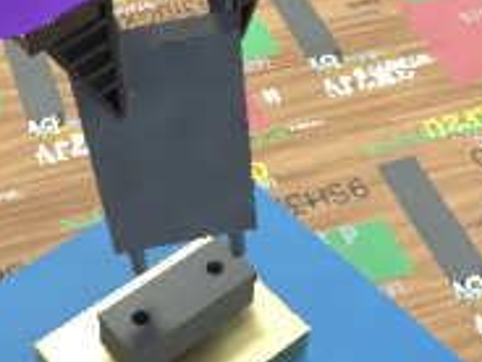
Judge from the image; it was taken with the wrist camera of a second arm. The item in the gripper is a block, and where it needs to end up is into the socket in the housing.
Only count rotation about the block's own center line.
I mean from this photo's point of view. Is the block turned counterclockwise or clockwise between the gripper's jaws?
clockwise
